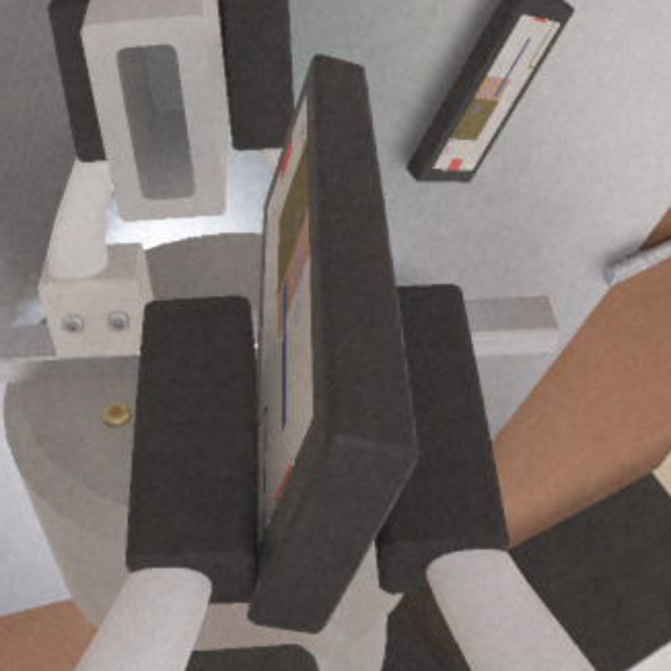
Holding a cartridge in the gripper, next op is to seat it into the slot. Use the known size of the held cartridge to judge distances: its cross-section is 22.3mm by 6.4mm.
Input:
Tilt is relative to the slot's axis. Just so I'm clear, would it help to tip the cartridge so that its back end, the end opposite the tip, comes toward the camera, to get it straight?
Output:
No
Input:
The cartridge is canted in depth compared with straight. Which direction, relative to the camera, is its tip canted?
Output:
Away from the camera
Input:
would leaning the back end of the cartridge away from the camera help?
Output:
yes
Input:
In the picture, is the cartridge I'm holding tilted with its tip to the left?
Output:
No
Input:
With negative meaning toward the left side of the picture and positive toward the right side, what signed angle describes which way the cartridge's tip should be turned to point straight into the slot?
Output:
-2°
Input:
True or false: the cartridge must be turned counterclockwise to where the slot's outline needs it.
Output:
True
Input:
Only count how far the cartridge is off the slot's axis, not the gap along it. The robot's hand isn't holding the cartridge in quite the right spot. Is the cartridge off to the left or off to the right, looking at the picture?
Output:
It's off to the right.
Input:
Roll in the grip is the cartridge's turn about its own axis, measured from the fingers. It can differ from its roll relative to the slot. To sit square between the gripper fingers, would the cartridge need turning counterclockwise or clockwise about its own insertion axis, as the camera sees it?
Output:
Counterclockwise
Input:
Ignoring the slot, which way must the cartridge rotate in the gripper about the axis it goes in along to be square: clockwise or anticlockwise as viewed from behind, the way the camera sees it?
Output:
anticlockwise
